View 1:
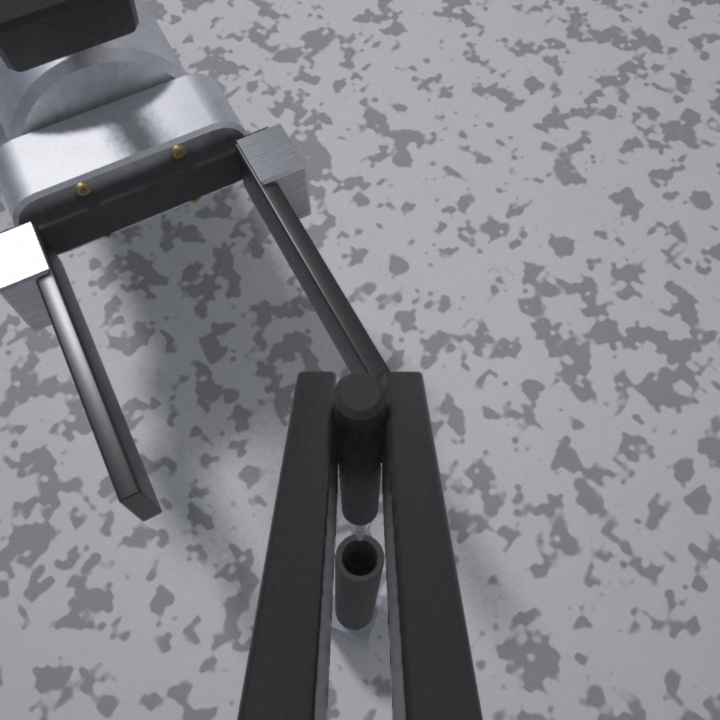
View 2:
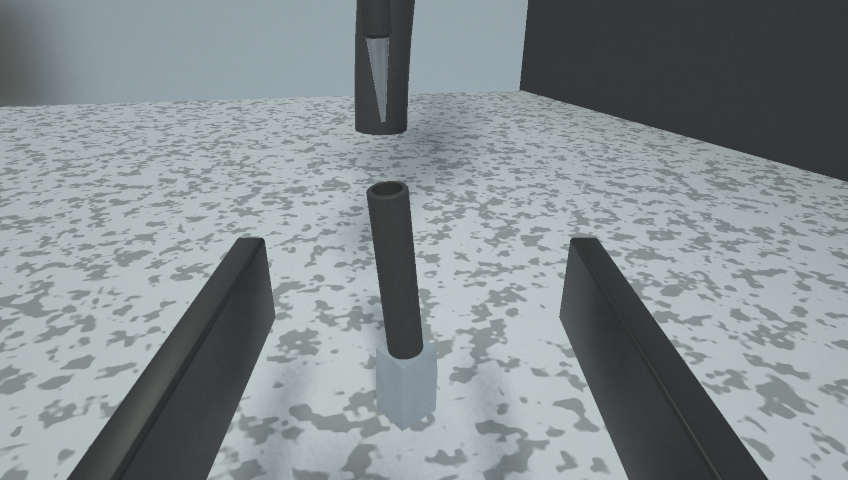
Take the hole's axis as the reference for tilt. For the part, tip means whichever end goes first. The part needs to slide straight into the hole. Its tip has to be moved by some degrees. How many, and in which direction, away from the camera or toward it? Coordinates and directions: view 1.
2 degrees, toward the camera.
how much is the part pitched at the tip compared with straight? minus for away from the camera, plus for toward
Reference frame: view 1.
-2°
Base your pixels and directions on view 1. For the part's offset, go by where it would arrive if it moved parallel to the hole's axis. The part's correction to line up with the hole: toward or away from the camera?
Away
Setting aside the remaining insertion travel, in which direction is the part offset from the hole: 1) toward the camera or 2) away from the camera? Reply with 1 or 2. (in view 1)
1
